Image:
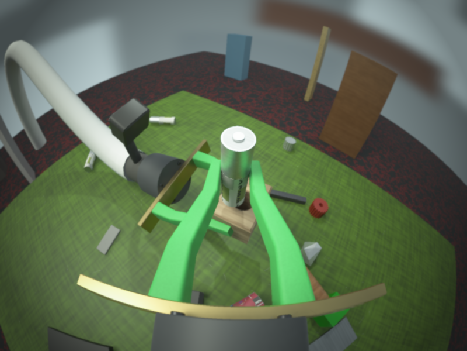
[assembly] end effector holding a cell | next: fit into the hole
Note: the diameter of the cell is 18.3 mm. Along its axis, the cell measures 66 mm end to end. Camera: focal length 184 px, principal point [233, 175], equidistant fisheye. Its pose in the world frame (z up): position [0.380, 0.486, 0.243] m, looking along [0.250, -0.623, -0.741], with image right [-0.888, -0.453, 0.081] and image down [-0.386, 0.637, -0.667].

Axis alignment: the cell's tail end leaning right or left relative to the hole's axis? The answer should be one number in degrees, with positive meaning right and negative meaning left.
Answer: 2

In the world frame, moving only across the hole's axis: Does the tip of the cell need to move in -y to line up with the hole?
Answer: Yes

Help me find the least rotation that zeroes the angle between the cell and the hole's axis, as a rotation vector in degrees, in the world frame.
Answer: [-2, 2, 0]

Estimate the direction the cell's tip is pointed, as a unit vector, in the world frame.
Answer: [0.03, -0.13, -0.99]

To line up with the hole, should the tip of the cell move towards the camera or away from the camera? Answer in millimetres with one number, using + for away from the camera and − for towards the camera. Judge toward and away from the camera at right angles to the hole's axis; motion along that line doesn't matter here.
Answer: 3.3

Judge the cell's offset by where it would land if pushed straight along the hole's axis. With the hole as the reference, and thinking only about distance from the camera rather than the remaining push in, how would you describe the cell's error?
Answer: Closer to the camera than the target

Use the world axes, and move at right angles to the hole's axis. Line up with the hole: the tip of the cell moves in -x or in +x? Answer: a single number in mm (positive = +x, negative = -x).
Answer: -7.2

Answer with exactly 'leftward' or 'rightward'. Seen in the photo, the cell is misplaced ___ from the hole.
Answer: leftward
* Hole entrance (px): [243, 200]
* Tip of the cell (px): [232, 196]
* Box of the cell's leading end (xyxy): [221, 187, 244, 207]
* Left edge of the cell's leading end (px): [221, 195]
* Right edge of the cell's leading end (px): [244, 197]
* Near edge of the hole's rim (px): [243, 210]
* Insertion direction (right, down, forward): [-0.01, 0.55, 0.83]
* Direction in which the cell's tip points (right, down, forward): [-0.05, 0.56, 0.83]
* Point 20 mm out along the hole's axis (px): [245, 188]
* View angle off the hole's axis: 26°
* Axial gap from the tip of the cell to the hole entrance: 11.1 mm
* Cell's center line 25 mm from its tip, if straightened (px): [233, 180]
